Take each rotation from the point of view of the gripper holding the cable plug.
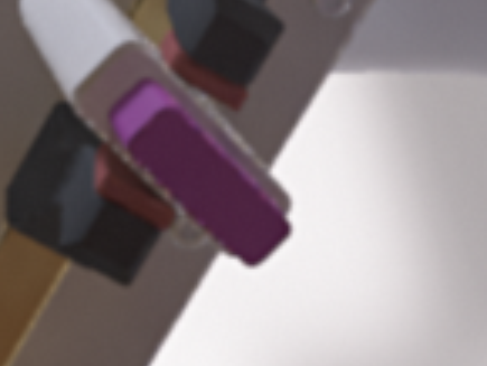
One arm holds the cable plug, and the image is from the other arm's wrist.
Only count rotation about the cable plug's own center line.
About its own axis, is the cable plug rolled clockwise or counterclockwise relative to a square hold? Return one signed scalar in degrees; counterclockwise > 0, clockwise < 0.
16
